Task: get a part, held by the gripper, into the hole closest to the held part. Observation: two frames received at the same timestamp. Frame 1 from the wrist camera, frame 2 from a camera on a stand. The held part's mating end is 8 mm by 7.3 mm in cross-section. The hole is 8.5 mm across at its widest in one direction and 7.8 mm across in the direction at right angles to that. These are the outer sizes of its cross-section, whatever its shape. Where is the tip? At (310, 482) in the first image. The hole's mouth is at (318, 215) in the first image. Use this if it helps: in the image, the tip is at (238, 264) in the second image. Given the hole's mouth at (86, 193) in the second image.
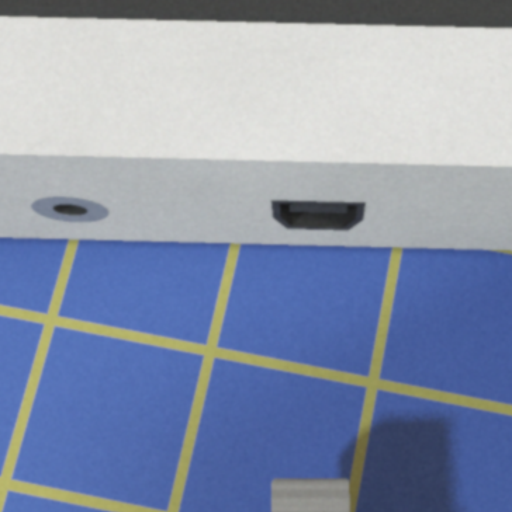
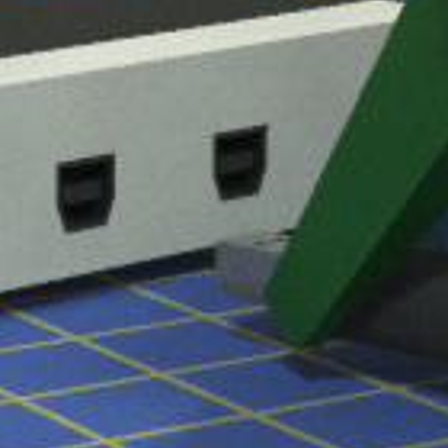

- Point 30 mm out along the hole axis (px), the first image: (310, 489)
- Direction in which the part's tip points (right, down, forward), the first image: [0.00, -0.93, 0.36]
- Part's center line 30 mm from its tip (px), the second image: (422, 302)
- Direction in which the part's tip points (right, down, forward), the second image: [-0.63, -0.22, 0.75]
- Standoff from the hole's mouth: 29 mm
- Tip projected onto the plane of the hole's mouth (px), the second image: (85, 226)
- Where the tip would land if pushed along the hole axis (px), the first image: (317, 228)
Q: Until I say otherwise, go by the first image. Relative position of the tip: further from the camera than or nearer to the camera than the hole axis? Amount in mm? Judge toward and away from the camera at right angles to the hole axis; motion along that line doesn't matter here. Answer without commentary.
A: Further, 4 mm
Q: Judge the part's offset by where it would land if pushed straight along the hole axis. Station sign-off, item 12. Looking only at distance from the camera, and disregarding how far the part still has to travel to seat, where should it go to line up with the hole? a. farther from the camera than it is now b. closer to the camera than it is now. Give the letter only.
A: b
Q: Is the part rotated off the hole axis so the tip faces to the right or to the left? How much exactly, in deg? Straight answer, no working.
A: Left, 1.5 degrees
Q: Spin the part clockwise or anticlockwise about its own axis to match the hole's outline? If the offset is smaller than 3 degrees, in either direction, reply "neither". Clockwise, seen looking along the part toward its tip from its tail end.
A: neither
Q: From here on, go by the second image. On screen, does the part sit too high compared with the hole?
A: No
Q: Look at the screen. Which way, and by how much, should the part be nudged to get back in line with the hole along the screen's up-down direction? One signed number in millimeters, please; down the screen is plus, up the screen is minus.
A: -4 mm
